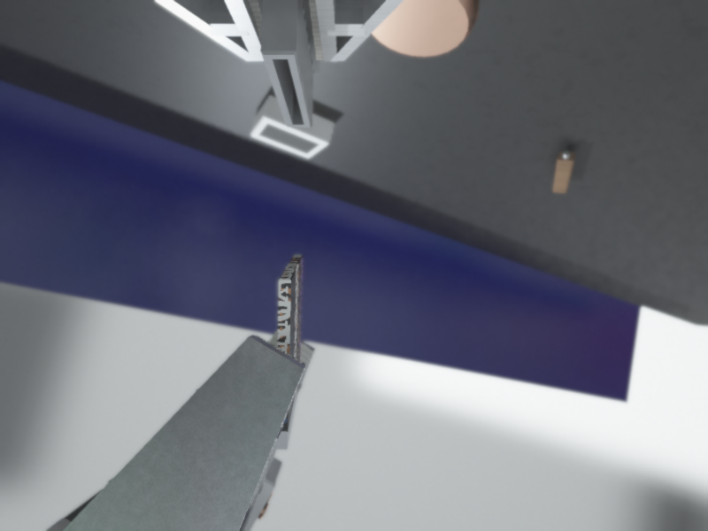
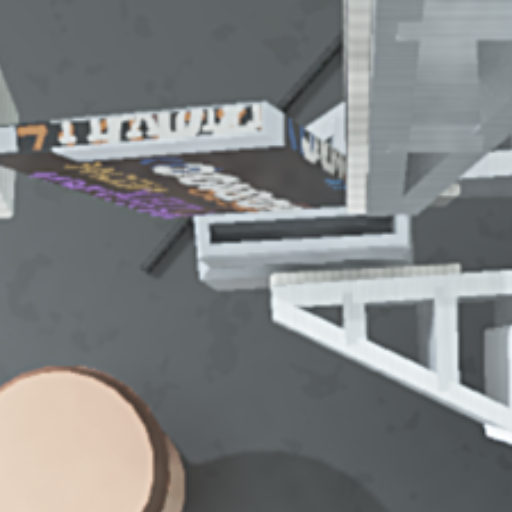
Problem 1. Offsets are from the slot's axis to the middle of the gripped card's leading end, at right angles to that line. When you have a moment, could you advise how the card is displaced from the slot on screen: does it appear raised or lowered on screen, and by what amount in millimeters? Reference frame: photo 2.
Lowered, 1.0 mm
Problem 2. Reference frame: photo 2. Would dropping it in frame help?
No
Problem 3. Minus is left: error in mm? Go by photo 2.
-2.6 mm
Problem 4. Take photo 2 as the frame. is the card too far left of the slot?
yes
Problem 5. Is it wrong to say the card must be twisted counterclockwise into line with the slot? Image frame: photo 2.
No
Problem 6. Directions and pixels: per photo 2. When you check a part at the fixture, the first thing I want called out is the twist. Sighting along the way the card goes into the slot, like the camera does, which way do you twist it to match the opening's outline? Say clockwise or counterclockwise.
counterclockwise
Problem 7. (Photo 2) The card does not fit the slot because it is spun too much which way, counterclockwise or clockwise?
clockwise
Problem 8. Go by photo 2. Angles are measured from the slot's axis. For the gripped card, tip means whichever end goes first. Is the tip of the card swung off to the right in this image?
Yes.
